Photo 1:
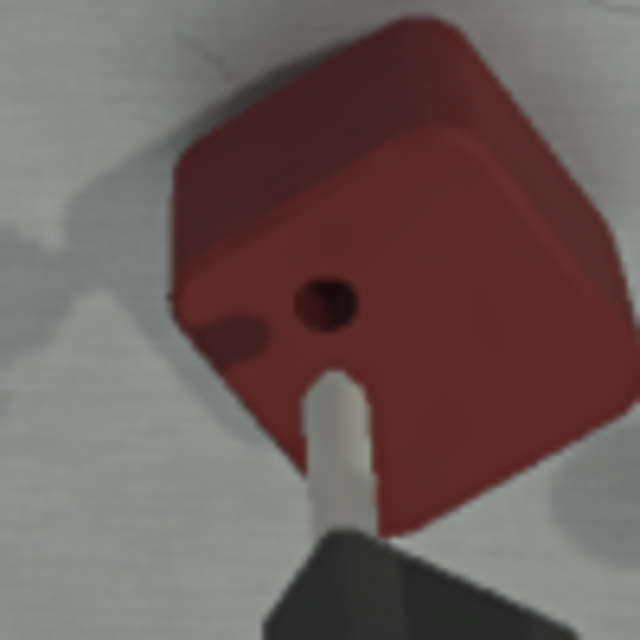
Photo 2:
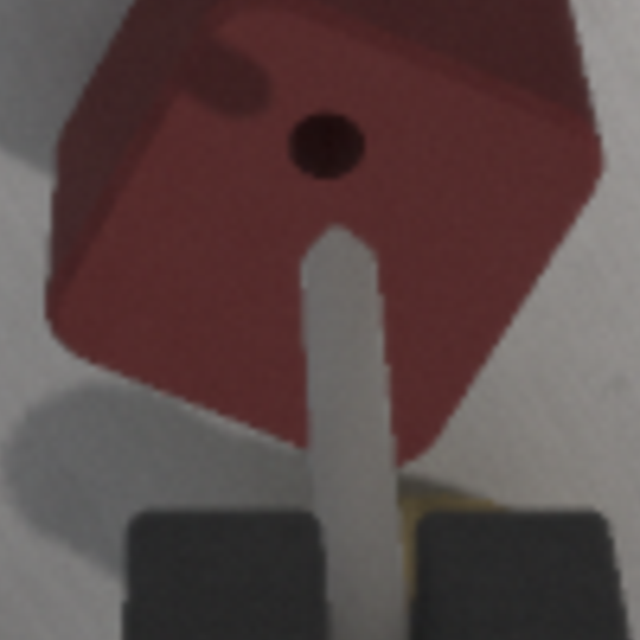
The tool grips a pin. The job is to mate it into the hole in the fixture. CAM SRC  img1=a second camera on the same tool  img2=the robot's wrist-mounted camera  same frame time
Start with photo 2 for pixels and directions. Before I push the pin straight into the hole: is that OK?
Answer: Yes. It's lined up and straight, so guide it straight in.
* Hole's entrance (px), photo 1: (326, 304)
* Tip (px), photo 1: (333, 379)
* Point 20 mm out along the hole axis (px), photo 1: (340, 503)
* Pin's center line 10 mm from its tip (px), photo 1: (340, 481)
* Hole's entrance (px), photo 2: (326, 146)
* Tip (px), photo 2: (336, 238)
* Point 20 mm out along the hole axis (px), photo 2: (343, 384)
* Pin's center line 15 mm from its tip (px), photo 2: (350, 429)
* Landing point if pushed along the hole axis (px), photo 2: (330, 146)
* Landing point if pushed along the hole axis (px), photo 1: (328, 302)

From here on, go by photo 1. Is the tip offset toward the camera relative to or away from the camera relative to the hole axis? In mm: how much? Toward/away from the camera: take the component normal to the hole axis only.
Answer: 0.2 mm toward
